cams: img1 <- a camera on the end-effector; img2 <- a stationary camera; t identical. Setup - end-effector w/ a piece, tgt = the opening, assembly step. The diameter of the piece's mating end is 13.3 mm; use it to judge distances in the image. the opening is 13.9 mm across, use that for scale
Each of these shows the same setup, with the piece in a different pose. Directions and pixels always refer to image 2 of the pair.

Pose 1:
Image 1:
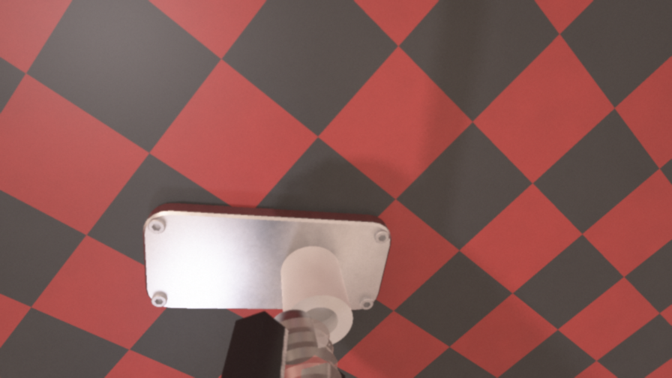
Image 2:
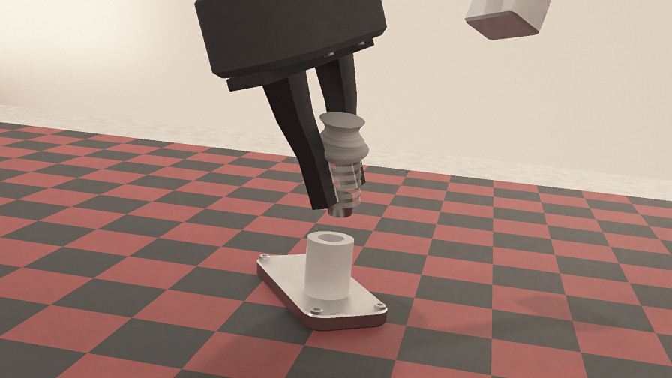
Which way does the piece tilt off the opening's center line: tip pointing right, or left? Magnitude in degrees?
4 degrees right

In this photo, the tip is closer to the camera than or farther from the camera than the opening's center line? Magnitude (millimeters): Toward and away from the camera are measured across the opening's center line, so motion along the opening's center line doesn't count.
13.9 mm farther

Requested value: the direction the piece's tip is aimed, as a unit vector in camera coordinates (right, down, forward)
[-0.02, 0.94, 0.35]

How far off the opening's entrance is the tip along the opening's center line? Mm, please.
9.9 mm

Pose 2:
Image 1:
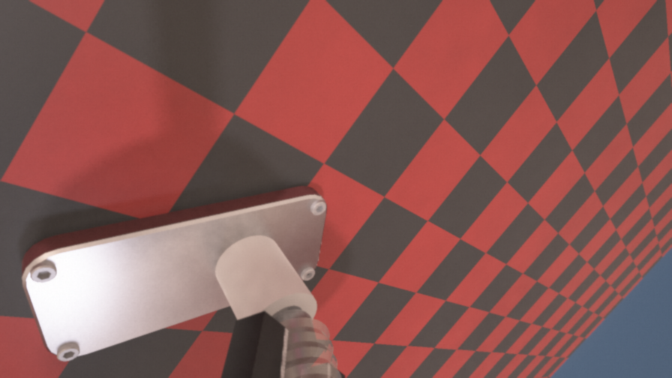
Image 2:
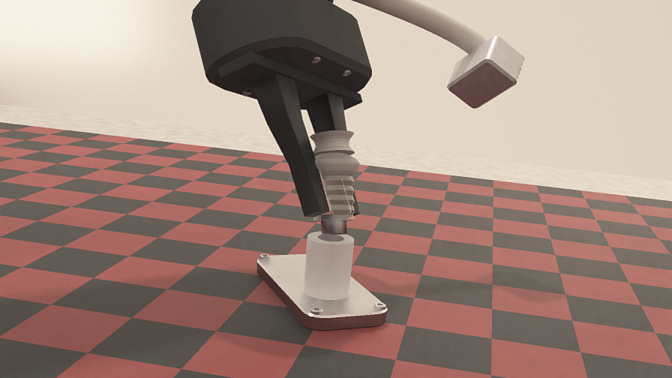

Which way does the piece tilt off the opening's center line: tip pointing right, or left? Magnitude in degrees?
6 degrees right

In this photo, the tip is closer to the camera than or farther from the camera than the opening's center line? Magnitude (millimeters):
0.8 mm closer

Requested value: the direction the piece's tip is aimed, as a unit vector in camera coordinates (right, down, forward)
[0.03, 1.00, -0.09]

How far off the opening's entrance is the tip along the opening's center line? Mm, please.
2.2 mm

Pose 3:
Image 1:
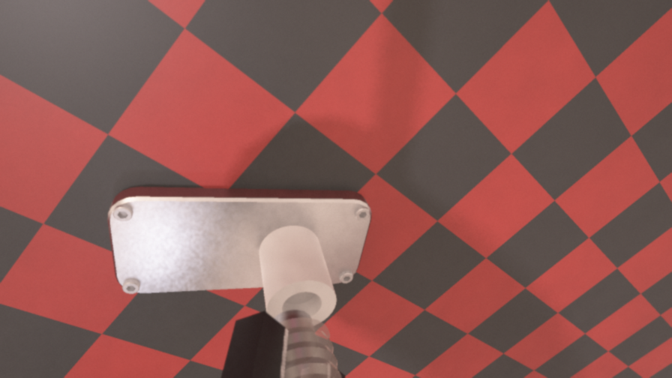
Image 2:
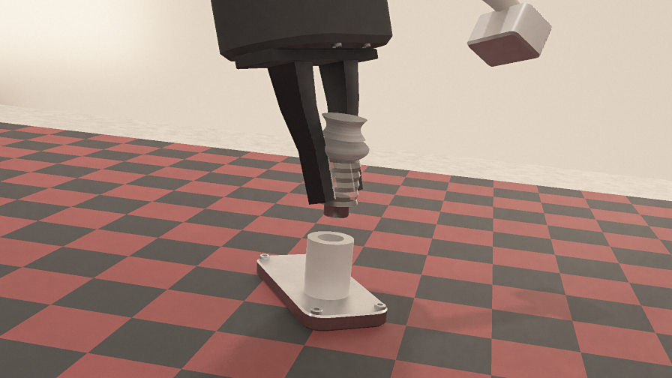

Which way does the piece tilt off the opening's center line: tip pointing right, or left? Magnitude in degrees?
0 degrees

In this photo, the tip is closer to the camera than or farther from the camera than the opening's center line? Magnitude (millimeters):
7.2 mm farther

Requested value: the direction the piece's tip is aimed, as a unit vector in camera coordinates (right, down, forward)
[-0.08, 0.97, 0.22]

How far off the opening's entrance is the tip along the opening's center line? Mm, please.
10.5 mm

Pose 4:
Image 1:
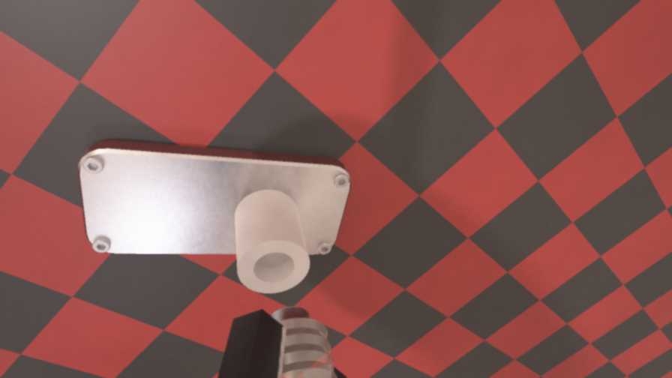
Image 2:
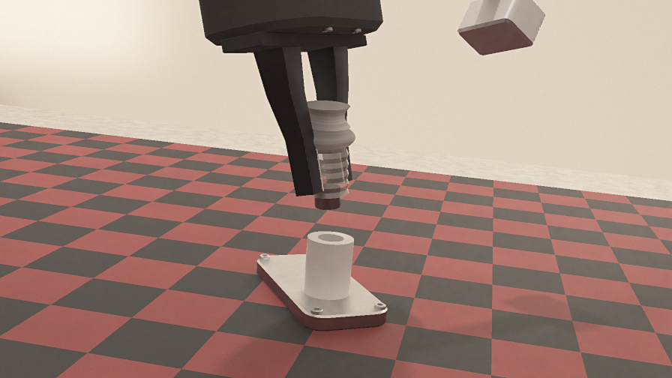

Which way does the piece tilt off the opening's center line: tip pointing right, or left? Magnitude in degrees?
5 degrees right

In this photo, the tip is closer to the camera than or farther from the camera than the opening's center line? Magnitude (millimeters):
4.9 mm closer

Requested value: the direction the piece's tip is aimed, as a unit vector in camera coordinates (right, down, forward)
[0.01, 0.96, 0.26]

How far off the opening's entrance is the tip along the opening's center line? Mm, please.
17.8 mm
